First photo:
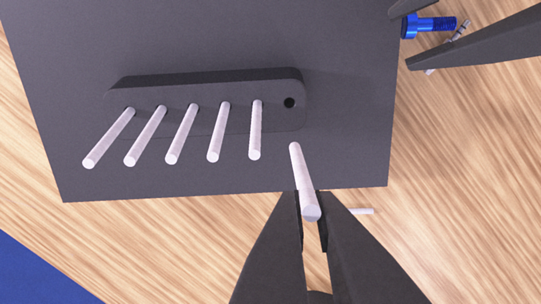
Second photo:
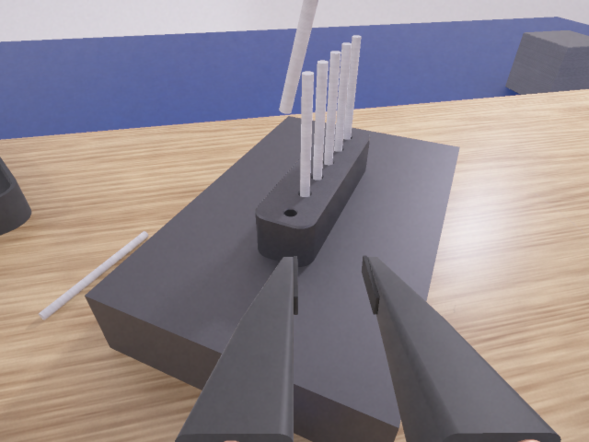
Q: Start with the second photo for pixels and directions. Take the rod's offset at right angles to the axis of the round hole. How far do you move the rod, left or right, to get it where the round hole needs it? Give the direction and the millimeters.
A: 1.8 mm right
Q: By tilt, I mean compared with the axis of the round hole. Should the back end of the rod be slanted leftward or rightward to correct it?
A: It should be slanted leftward.
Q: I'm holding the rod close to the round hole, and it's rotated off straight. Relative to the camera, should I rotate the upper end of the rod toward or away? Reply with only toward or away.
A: away
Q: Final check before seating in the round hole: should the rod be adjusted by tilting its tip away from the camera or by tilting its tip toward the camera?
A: It should be adjusted by tilting its tip 6° toward the camera.
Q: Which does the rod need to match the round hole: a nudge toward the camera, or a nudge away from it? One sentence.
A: It needs a nudge toward the camera.
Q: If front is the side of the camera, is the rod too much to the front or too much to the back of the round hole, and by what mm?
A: Too much to the back, 1.0 mm.
